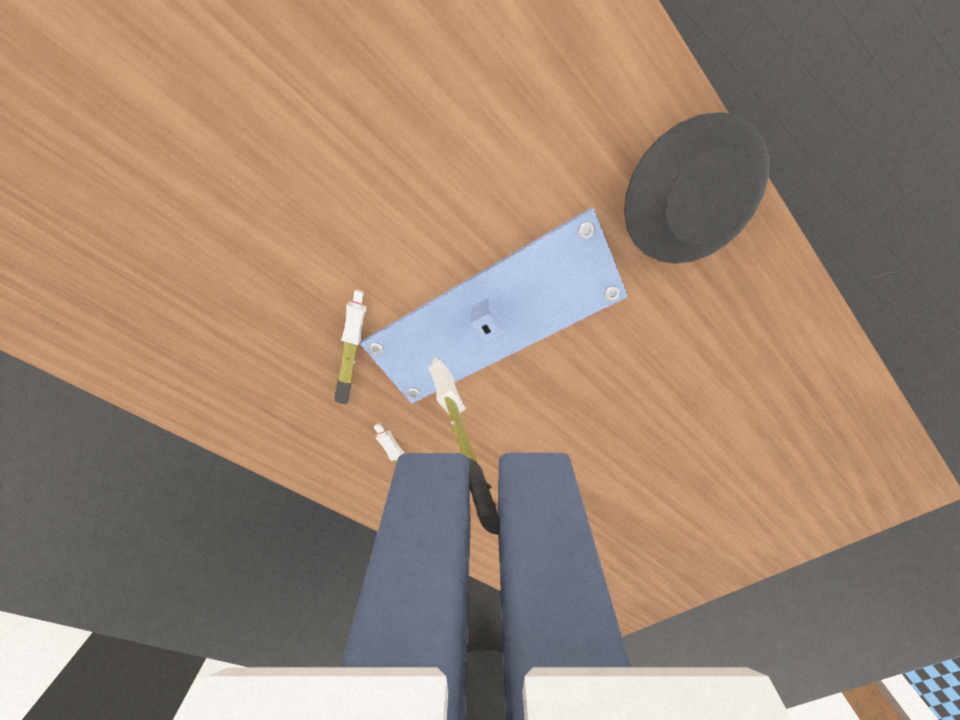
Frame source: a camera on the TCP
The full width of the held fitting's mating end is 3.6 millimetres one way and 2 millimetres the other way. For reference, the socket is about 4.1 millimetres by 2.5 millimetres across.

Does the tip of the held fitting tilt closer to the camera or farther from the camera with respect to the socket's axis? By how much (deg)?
Farther, 5 degrees
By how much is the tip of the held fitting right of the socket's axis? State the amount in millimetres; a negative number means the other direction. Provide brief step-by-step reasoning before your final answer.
Tip at (437, 362), socket at (486, 329)
Gap along the axis ≈ 26.9 mm
Pushed straight in, it lands at (444, 327)
Its miss has a component of 41.4 px left
Scale that way ≈ 2.52 px/mm
Offset = 41.4 / 2.52 = 16.4 mm
Answer: -16.4
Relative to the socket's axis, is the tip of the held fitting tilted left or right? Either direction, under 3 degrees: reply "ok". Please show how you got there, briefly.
Tip at (437, 362)
50 mm back along its center line: (473, 470)
If it were straight, that would be at (411, 487)
The difference has a component of 60.2 px right
At about 4.84 px/mm, that's 60.2 / 4.84 = 12.4 mm
Its tail end leans asin(12.4 / 50) = 14° that way, so its tip points left
Answer: Left
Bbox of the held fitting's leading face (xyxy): [431, 356, 443, 367]
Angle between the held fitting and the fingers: 15 degrees
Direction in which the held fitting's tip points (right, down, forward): [-0.25, -0.44, 0.86]
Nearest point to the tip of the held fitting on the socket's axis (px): (487, 364)
